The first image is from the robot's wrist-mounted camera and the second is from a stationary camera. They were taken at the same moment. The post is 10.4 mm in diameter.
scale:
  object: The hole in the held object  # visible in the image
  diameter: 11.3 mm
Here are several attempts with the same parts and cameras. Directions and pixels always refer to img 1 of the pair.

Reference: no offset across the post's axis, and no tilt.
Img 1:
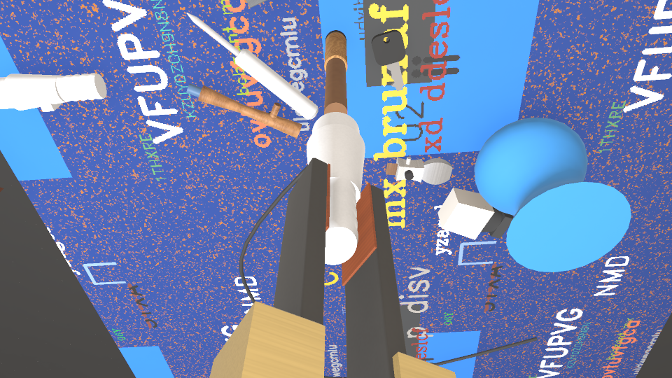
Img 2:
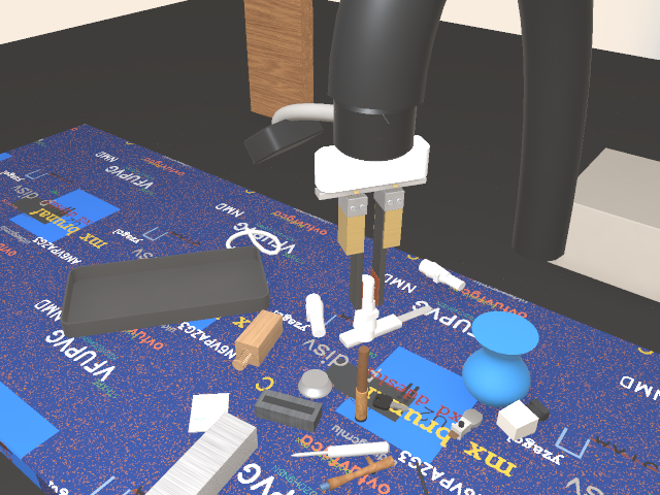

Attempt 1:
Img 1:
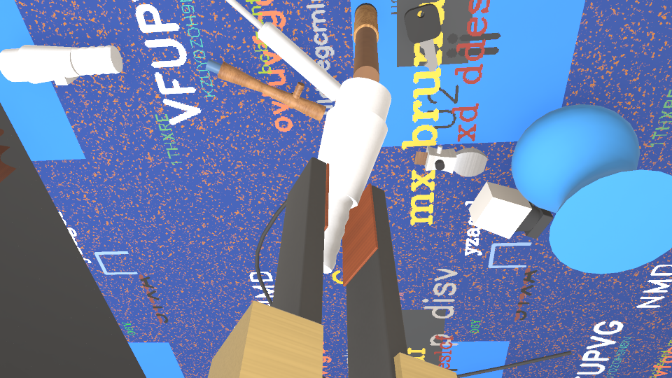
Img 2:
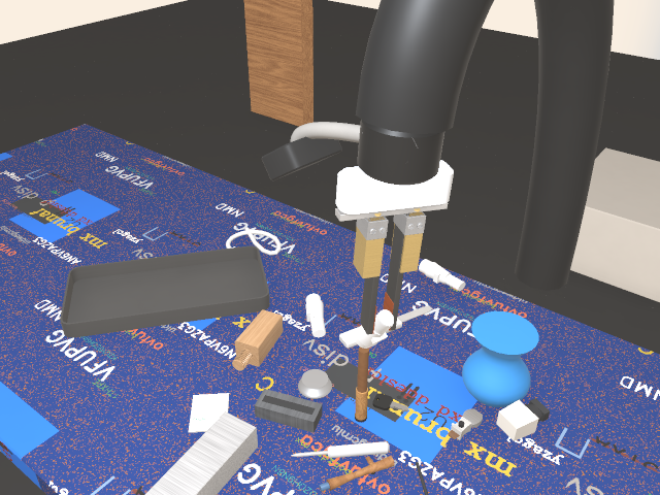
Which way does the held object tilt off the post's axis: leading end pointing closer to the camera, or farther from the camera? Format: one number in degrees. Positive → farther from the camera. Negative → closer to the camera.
-32
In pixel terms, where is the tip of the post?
(366, 78)
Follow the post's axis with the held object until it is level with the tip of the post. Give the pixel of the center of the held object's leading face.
(365, 79)
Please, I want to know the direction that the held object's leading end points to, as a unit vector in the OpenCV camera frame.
[0.27, -0.89, 0.36]

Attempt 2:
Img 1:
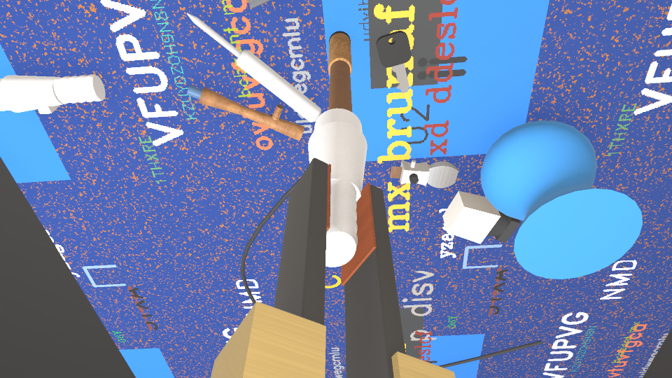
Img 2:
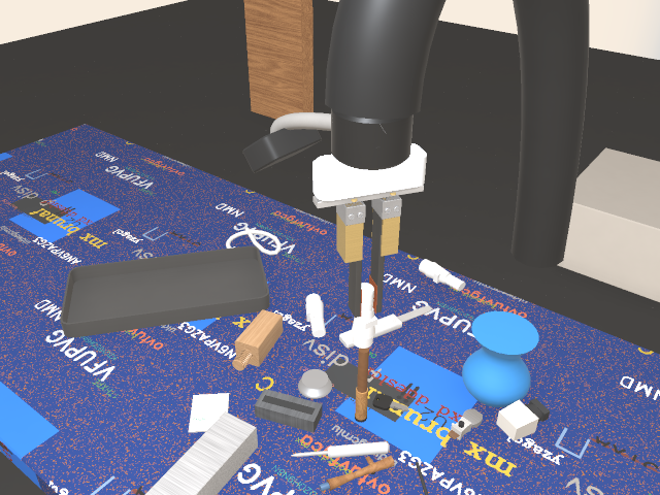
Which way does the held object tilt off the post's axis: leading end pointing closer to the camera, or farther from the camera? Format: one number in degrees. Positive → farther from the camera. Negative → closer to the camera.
-2
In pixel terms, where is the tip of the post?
(340, 119)
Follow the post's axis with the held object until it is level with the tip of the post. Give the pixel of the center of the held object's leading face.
(338, 117)
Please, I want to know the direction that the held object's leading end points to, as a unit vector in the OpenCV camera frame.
[0.02, -0.63, 0.78]

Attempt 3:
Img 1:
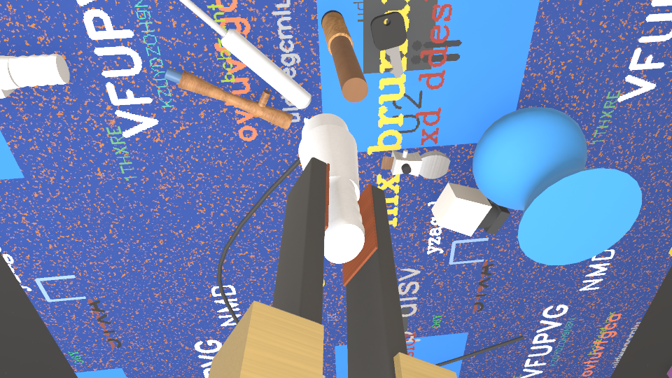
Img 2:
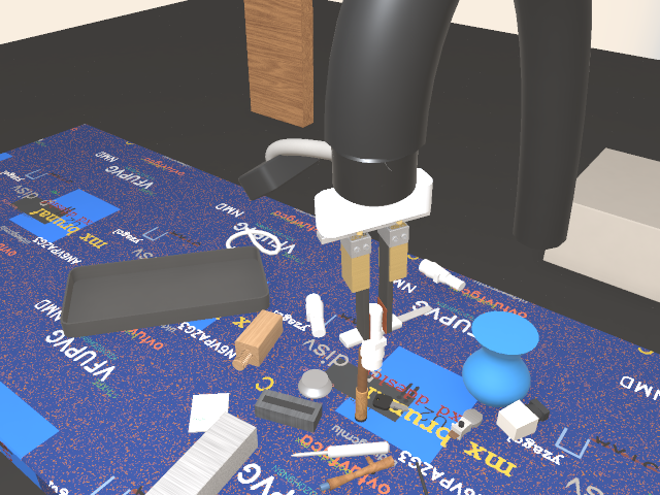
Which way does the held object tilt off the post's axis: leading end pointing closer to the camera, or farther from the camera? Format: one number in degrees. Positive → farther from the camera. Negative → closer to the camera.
0
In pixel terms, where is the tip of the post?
(355, 90)
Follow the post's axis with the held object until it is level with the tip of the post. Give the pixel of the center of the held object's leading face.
(324, 133)
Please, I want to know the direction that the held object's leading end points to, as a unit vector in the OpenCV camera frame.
[-0.10, -0.57, 0.81]

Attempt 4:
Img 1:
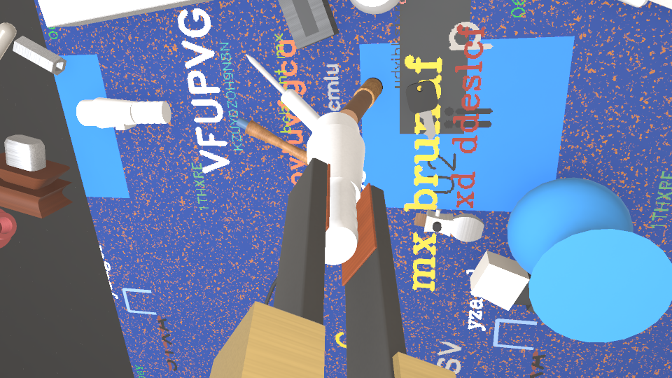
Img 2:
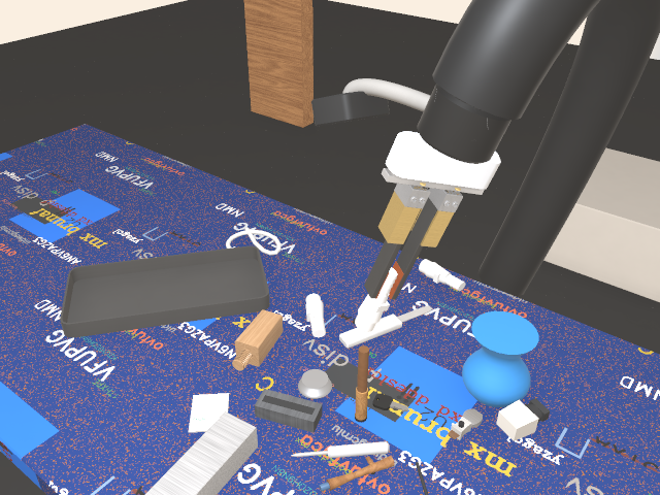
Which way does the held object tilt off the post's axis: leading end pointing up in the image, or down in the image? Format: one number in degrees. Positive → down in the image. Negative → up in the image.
-15
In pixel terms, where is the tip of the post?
(346, 120)
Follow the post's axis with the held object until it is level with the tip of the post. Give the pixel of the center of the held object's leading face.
(348, 117)
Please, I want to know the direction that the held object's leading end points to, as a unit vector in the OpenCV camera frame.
[0.00, -0.59, 0.81]

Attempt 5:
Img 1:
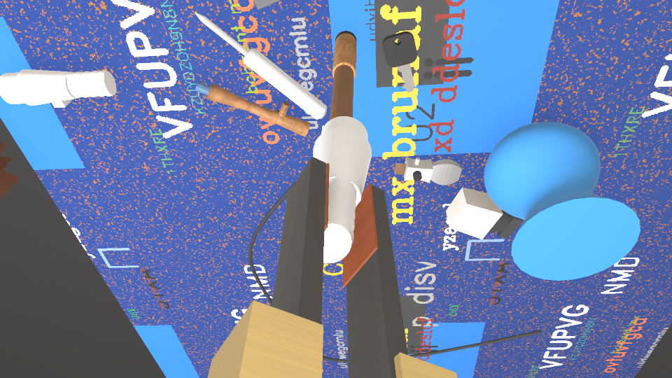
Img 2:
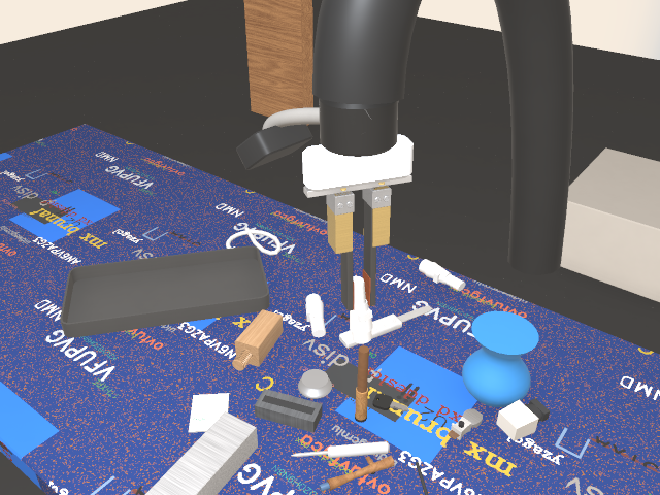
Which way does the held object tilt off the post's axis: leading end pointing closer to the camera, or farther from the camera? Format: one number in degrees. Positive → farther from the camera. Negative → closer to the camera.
6
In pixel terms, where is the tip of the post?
(340, 130)
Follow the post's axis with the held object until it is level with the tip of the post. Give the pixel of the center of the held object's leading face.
(345, 122)
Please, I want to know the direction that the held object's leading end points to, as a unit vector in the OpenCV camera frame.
[0.08, -0.56, 0.83]
